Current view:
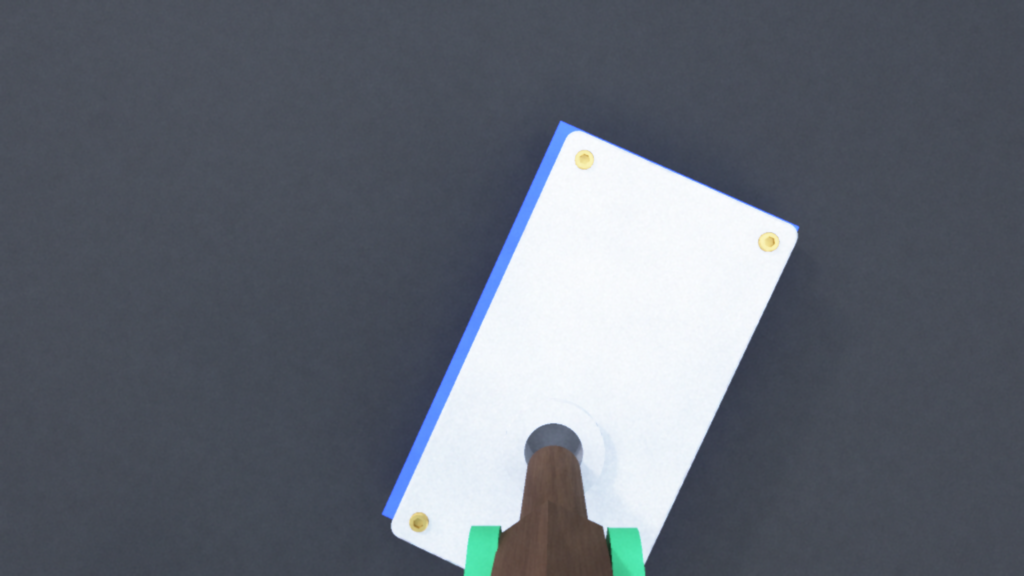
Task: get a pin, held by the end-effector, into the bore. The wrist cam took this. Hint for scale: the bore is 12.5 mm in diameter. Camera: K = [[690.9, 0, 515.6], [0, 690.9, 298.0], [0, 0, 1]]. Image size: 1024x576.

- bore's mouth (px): [553, 452]
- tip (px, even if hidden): [553, 471]
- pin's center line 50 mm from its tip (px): [553, 567]
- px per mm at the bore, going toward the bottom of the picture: 4.7

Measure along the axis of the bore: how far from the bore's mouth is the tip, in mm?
Unclear from nearly end-on: roughly 0 to 8 mm. A side view would help.
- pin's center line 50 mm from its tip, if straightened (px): [553, 567]
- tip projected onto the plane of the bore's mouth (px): [553, 469]

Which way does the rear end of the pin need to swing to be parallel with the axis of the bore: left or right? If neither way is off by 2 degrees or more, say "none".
none

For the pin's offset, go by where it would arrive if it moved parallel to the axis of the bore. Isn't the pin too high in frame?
No

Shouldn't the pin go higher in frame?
Yes
